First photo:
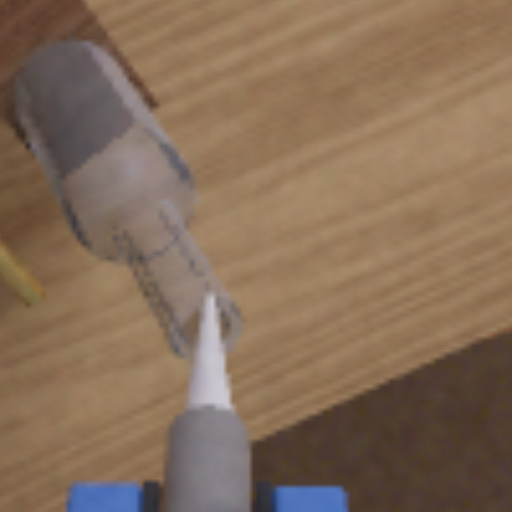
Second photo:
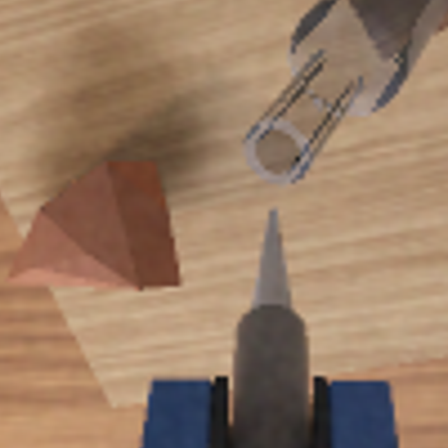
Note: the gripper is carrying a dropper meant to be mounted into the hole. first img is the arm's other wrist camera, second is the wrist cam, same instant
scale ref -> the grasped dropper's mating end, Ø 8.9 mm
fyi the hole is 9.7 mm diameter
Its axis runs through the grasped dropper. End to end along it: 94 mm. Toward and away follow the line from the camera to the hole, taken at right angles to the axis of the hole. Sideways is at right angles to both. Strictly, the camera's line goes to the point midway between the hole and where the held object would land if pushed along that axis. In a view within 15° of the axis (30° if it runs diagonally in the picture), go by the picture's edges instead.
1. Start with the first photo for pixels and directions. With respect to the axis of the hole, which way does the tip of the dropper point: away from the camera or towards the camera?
Away
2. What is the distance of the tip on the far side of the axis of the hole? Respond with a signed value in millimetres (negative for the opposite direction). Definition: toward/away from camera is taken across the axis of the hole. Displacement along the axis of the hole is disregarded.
-10
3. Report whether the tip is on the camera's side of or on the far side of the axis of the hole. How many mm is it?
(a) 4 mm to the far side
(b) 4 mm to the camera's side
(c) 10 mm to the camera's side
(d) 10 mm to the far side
c
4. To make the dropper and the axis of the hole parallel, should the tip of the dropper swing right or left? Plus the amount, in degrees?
Left, 14°
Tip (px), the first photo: x=209, y=298
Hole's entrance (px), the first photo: x=205, y=330
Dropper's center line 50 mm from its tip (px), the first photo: x=207, y=448
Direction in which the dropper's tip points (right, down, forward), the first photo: [0.01, -0.56, 0.83]
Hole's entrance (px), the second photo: x=277, y=152
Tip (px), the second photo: x=273, y=211
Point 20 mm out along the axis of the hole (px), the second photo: x=248, y=191
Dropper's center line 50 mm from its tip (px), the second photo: x=271, y=342
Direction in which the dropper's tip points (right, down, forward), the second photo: [0.01, -0.56, 0.83]
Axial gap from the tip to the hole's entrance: 7 mm
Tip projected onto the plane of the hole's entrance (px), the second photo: x=282, y=198
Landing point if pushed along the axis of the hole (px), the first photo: x=200, y=282
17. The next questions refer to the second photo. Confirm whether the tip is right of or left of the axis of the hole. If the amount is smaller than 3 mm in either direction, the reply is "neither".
neither
